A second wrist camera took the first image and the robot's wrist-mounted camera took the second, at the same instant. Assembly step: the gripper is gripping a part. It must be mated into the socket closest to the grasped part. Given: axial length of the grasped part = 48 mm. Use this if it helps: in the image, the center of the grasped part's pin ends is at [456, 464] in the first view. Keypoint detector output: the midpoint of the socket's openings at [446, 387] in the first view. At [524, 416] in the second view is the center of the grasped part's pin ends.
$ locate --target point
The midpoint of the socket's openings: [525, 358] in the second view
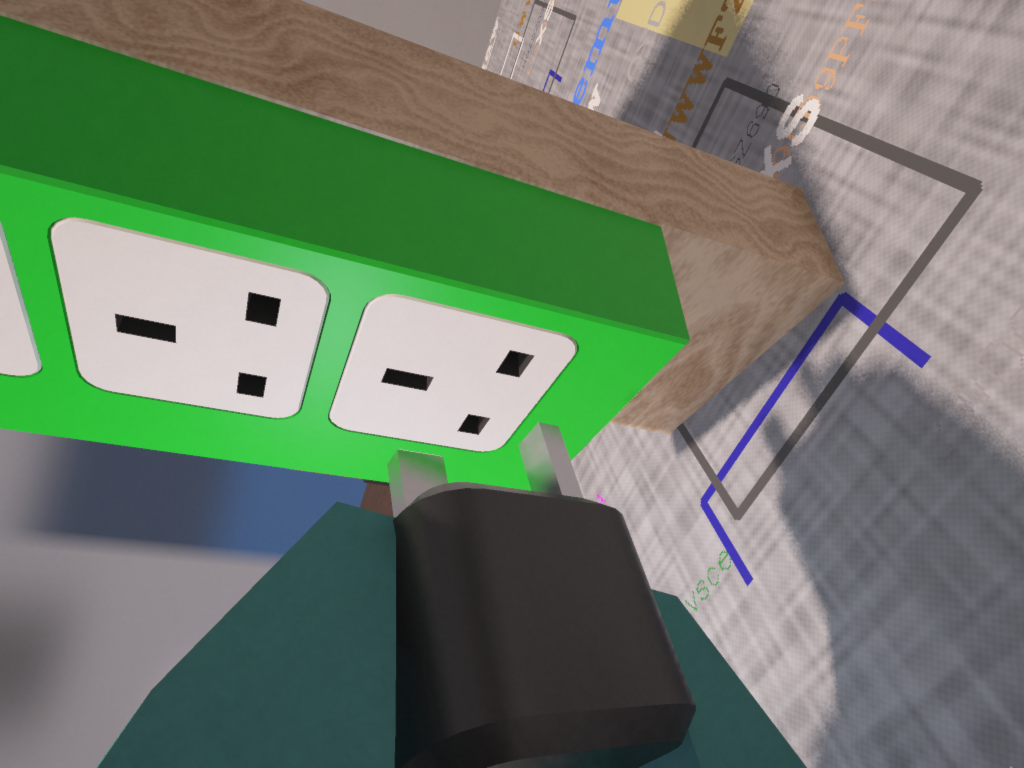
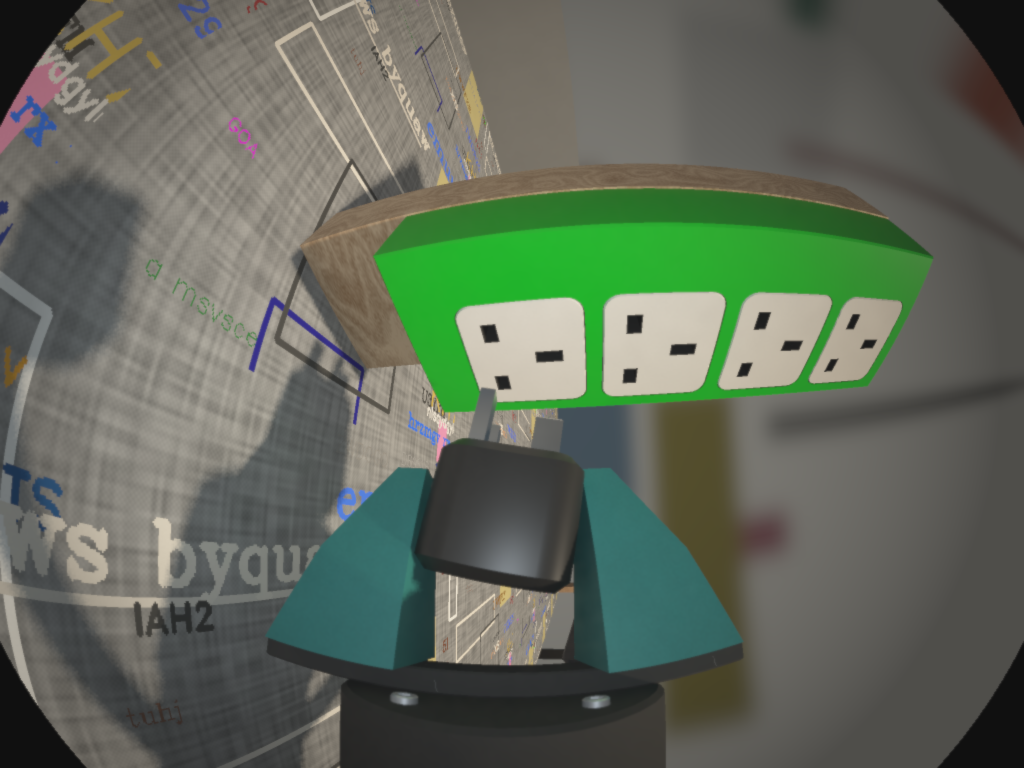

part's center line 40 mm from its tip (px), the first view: [508, 720]
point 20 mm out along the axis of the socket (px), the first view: [444, 482]
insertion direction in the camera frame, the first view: [-0.04, -0.82, 0.57]
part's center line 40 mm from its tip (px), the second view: [498, 553]
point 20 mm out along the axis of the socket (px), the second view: [522, 407]
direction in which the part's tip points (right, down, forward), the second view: [0.18, -0.84, 0.52]
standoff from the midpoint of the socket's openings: 19.2 mm
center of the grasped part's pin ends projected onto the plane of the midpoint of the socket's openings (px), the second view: [527, 370]
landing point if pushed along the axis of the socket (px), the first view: [456, 371]

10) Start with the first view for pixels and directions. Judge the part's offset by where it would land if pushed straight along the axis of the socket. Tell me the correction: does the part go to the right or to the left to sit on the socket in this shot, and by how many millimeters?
To the left, 1.9 millimeters

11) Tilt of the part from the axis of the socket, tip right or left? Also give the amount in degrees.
left, 10°

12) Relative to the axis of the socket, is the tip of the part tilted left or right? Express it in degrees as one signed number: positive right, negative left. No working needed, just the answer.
-10

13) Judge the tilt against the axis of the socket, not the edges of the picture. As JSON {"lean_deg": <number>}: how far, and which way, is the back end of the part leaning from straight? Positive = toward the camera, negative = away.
{"lean_deg": 7}

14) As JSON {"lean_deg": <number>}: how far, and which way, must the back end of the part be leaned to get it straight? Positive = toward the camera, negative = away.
{"lean_deg": -7}

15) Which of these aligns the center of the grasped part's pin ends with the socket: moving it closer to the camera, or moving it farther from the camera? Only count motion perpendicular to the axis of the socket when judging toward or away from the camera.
farther

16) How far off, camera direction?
5.1 mm too close to the camera.

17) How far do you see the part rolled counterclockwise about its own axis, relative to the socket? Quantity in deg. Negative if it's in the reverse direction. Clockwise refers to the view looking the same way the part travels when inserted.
-10

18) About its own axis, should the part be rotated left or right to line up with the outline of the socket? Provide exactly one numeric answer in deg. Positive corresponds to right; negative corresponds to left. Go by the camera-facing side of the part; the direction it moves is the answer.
-10

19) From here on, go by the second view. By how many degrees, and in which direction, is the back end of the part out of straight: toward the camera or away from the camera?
10°, away from the camera

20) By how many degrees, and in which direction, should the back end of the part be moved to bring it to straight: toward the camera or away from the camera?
10°, toward the camera
